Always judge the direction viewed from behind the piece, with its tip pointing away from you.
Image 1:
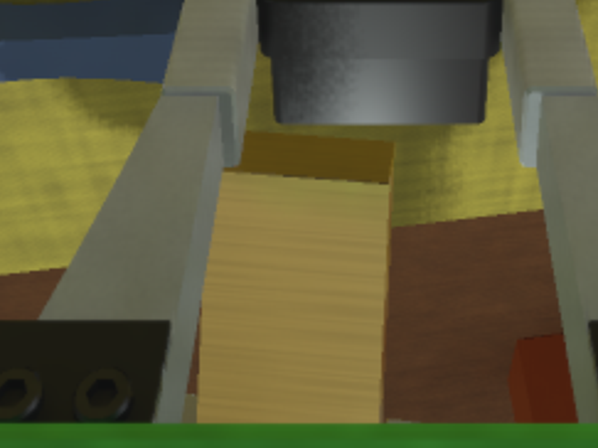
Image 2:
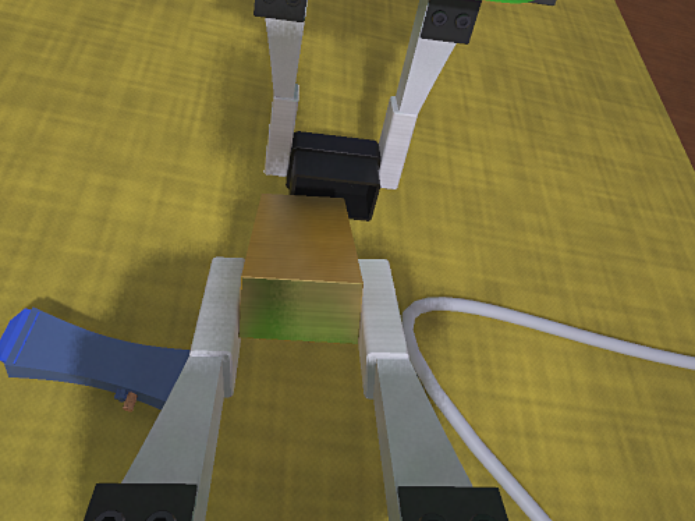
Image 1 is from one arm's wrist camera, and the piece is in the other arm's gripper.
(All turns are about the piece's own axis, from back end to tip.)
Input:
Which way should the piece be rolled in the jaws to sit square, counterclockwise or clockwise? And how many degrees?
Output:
counterclockwise, 3°

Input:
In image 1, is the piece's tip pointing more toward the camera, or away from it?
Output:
toward
